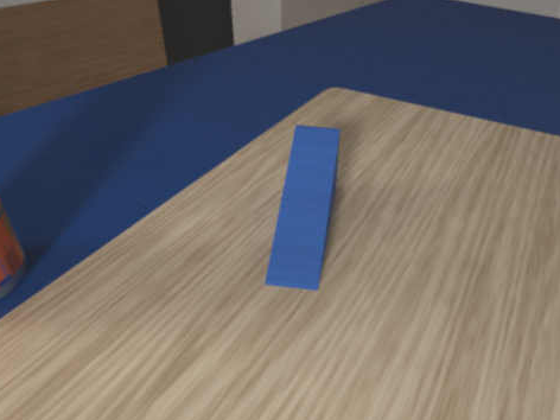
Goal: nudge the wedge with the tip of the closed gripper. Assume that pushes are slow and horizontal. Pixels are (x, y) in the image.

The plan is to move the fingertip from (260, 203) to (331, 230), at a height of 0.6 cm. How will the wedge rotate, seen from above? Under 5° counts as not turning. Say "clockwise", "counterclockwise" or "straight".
counterclockwise
